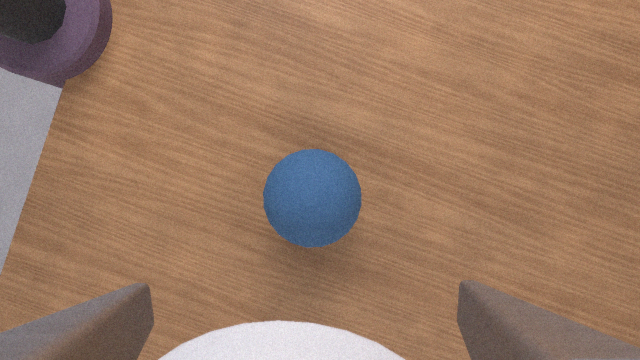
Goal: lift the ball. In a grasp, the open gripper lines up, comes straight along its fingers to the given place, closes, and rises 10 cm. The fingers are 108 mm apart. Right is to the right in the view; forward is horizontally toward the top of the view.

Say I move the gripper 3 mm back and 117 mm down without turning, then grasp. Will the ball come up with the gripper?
No.
